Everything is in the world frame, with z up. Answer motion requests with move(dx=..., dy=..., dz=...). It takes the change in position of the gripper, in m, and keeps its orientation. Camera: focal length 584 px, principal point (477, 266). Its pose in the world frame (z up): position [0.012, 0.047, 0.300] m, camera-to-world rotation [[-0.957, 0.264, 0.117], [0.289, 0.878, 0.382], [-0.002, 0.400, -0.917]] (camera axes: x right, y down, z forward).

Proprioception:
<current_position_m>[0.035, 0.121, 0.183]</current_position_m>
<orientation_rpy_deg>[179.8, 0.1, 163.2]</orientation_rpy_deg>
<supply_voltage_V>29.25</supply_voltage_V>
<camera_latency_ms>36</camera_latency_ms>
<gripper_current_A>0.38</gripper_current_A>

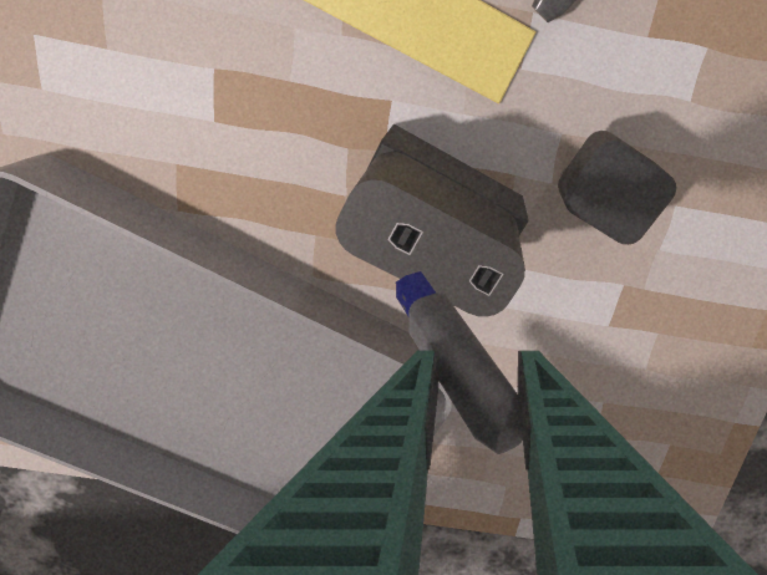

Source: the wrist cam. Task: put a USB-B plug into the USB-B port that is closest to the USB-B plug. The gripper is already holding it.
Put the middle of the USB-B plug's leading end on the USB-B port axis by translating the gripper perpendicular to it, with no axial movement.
move(dx=0.005, dy=-0.001, dz=0.000)
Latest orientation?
[179.8, 0.1, 163.2]
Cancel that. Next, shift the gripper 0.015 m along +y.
move(dx=0.000, dy=0.015, dz=0.000)
